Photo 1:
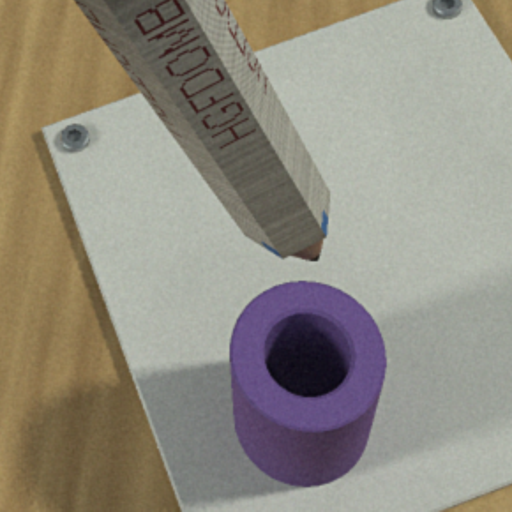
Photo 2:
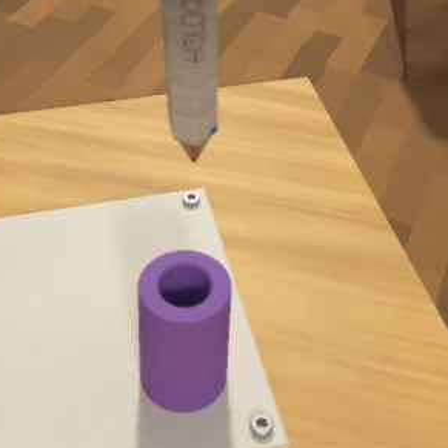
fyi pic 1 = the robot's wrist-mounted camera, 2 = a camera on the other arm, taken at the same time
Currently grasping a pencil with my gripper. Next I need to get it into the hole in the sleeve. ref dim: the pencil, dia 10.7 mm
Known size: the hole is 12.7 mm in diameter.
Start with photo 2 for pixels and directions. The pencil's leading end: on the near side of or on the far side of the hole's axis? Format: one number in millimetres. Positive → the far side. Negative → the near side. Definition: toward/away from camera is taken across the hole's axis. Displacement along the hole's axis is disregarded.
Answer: -0.6

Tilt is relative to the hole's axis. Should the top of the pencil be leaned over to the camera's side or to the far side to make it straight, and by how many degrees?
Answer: To the far side, 15.2 degrees.

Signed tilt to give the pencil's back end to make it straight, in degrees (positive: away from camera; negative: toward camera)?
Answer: +15.2°
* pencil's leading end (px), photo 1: (314, 257)
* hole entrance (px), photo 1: (307, 353)
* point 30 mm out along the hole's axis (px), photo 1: (314, 276)
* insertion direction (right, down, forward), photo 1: [0.14, 0.55, 0.83]
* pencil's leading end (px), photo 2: (194, 160)
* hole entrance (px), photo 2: (184, 284)
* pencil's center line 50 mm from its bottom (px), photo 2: (188, 3)
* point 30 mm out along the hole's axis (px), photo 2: (186, 192)
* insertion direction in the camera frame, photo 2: [-0.02, 0.85, 0.52]
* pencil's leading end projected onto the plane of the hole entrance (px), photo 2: (191, 286)
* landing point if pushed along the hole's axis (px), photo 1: (305, 364)
